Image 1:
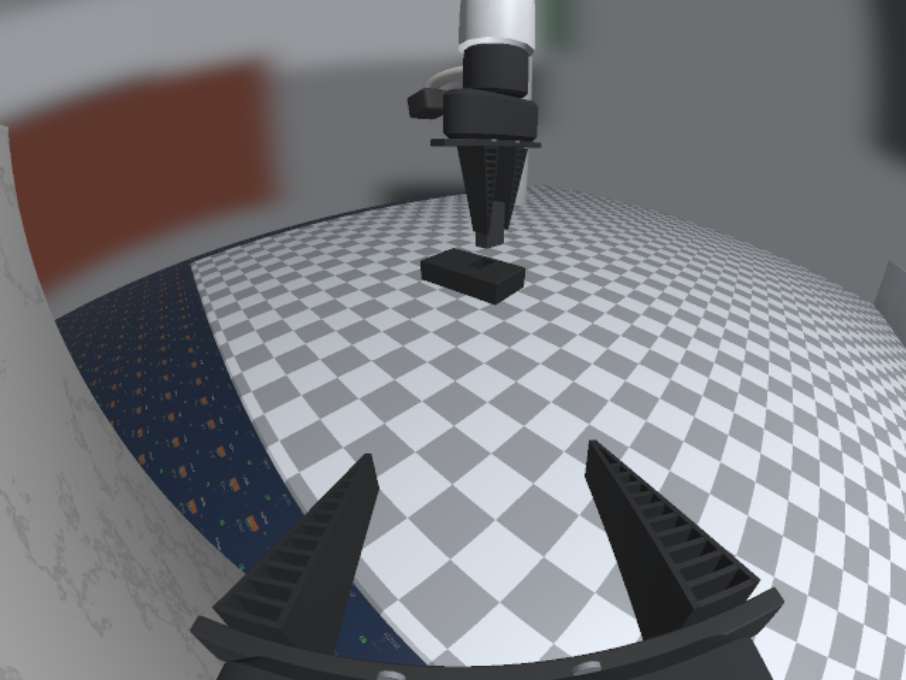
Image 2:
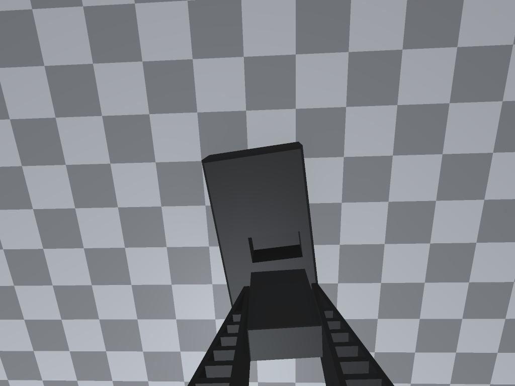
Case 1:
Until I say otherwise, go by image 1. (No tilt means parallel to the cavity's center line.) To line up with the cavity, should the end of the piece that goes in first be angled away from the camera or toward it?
away
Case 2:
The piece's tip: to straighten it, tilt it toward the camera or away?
Away, by 3°.
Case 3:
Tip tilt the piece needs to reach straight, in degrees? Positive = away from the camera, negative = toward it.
+3°
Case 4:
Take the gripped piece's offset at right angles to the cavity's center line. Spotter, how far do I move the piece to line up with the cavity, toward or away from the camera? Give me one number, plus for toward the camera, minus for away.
-4.9 mm
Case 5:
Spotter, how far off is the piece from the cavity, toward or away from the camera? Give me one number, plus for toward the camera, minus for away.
+4.9 mm
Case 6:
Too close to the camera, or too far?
Too close.
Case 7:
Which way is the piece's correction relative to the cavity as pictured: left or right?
Left
